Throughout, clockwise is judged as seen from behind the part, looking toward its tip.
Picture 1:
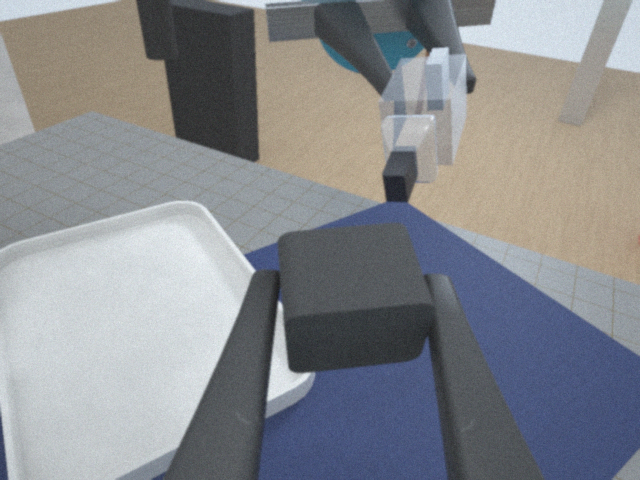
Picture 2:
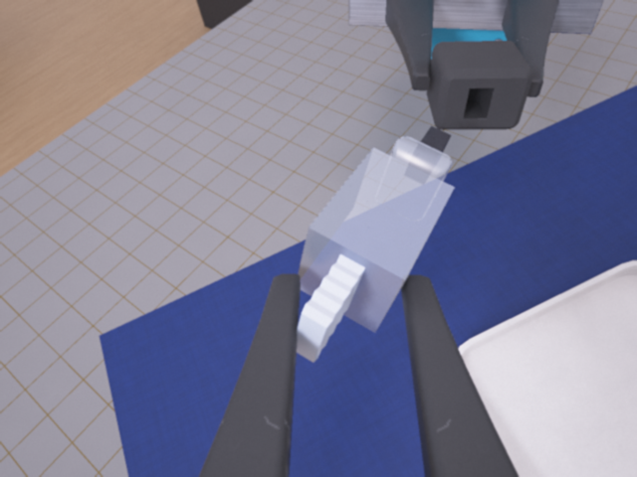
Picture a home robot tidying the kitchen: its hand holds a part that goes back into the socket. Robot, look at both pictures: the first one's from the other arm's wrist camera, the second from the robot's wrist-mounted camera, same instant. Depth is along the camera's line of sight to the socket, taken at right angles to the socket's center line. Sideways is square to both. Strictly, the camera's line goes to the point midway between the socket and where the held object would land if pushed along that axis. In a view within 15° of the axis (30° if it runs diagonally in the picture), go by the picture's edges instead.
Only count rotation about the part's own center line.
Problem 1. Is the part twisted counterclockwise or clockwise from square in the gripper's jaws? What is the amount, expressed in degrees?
Clockwise, 11°
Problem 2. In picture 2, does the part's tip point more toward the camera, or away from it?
Away
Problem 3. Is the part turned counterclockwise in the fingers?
No
